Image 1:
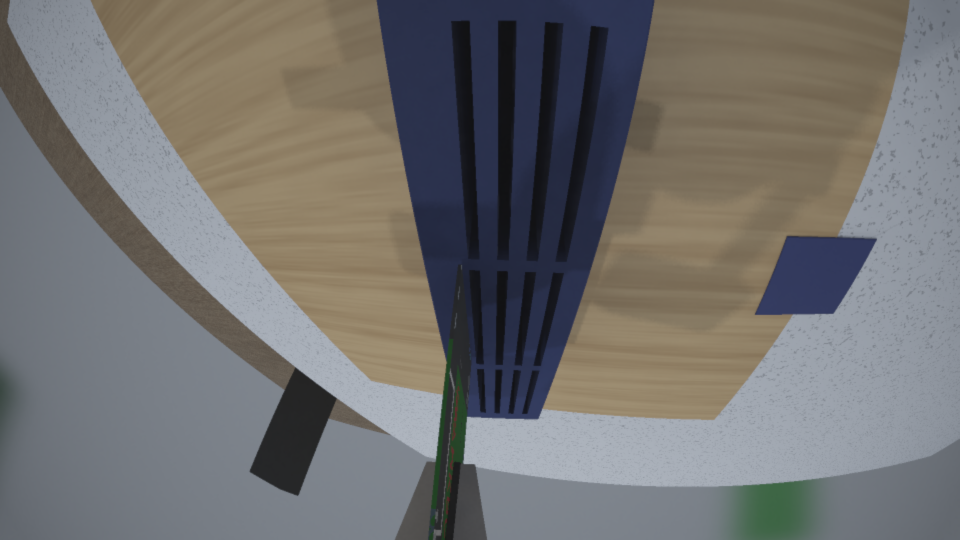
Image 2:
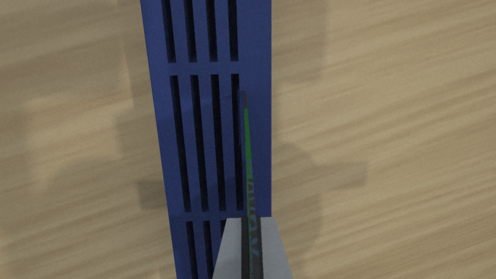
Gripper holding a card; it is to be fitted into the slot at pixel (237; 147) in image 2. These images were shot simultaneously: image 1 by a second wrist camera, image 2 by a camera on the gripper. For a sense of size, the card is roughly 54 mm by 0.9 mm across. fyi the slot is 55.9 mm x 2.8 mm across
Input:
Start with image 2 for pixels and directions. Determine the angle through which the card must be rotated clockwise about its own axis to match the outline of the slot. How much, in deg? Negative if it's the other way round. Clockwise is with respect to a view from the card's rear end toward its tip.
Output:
0
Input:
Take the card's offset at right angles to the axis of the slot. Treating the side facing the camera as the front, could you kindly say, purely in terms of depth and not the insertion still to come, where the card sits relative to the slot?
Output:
Behind it
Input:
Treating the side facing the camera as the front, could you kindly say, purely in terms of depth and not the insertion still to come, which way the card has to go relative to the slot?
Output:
Toward the front
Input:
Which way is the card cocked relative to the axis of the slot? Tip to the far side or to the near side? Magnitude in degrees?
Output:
0°
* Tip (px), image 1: (466, 321)
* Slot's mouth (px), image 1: (477, 326)
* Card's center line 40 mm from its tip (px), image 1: (453, 455)
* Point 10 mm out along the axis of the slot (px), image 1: (475, 355)
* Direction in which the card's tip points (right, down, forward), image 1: [0.06, -0.78, 0.62]
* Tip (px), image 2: (246, 160)
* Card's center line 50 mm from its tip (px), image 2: (251, 248)
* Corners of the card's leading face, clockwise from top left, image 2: (243, 94), (246, 94), (249, 217), (247, 217)
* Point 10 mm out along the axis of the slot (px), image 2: (237, 159)
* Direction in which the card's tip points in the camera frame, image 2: [-0.03, -0.38, 0.92]
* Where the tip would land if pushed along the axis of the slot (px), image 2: (246, 158)
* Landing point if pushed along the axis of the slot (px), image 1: (466, 318)
